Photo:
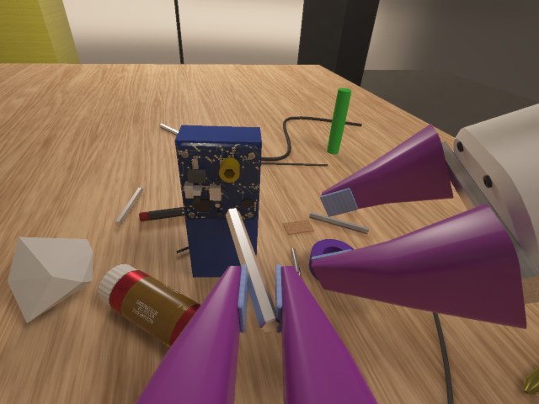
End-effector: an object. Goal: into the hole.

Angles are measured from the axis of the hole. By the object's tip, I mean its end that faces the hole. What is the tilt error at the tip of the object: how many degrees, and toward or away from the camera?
2° away from the camera
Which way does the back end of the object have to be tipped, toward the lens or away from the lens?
Away from the lens
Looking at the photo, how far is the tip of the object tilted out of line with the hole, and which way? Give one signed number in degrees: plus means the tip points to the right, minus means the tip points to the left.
-13°
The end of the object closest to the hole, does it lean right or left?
It leans left.
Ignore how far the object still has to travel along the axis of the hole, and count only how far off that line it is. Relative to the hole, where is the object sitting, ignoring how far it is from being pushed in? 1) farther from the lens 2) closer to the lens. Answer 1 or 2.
2
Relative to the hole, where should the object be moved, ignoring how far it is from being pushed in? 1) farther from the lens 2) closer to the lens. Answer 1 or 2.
1
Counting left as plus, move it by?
3 mm
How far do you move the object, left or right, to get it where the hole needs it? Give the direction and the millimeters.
3 mm left
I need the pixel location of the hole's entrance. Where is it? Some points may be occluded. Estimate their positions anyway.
[229, 173]
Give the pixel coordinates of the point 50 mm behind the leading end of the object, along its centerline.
[258, 289]
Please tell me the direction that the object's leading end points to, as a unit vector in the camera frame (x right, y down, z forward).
[-0.29, -0.55, 0.78]
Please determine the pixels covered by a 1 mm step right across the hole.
1.6
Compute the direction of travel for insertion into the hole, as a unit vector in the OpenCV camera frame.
[-0.07, -0.58, 0.81]
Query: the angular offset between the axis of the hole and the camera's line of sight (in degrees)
30 degrees
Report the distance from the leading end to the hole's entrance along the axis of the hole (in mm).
44 mm
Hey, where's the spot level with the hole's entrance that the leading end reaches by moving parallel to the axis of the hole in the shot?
[234, 170]
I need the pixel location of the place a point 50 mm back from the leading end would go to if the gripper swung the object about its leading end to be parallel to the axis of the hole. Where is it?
[228, 295]
